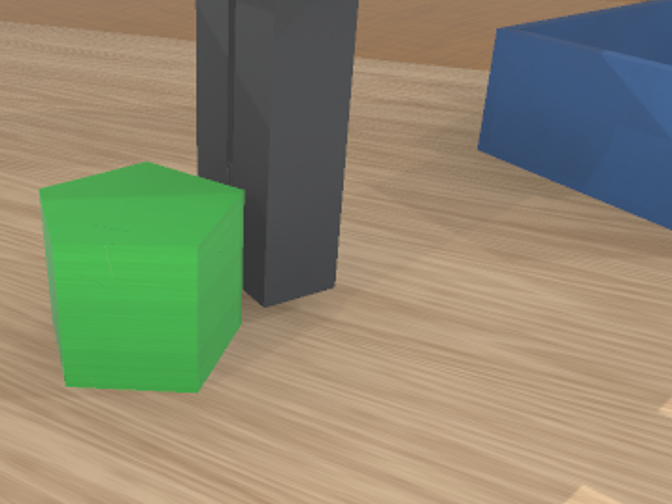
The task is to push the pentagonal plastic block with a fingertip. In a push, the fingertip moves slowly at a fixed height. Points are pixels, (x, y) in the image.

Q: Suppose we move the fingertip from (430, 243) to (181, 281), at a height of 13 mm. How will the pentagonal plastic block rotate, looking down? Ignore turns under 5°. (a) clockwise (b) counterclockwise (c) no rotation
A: c
